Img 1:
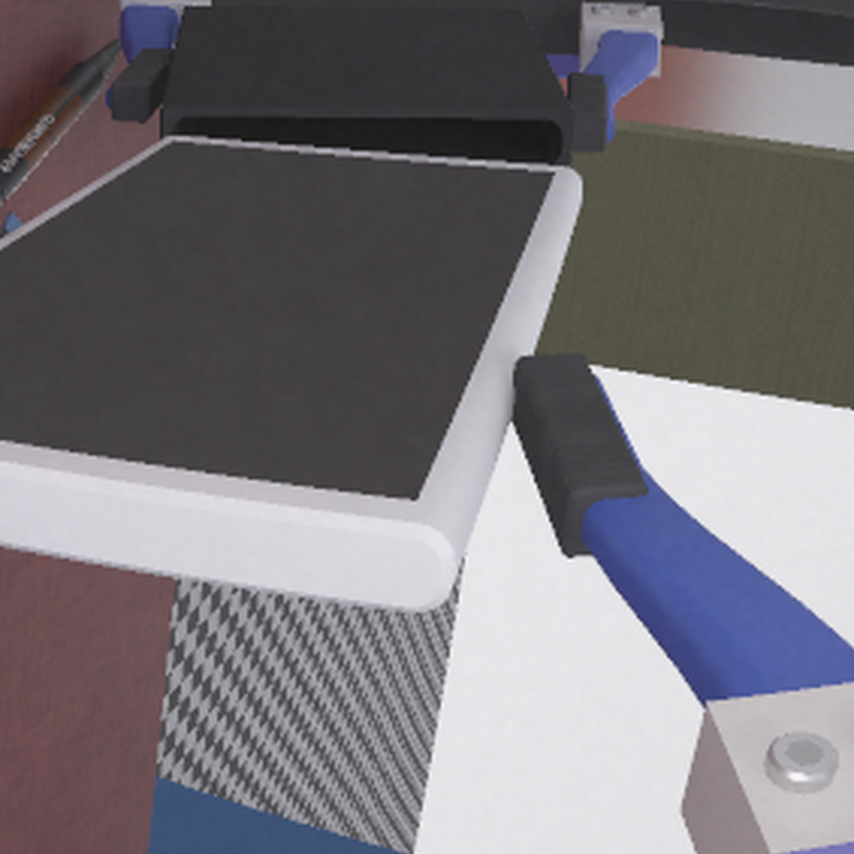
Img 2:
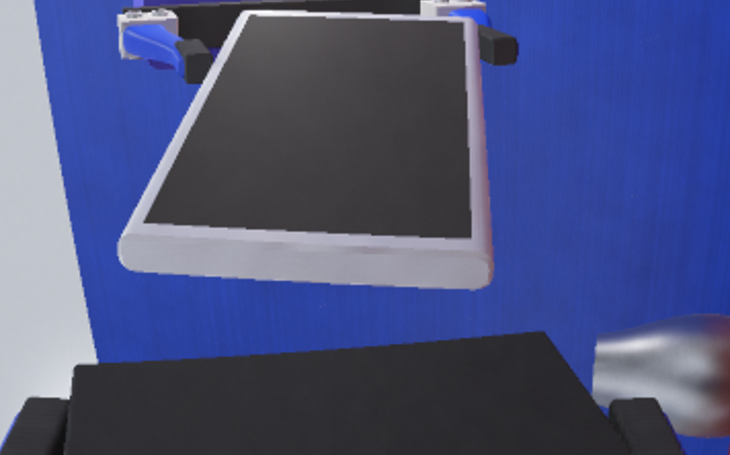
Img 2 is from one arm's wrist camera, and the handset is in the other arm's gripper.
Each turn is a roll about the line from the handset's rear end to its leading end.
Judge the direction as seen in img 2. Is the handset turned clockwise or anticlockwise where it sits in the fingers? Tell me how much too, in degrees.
anticlockwise, 2°
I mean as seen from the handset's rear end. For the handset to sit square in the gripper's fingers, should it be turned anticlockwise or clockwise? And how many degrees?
anticlockwise, 2°
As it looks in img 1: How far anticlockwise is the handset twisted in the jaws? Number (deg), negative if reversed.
-2
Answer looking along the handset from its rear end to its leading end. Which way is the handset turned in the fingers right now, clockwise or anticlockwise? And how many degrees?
clockwise, 2°
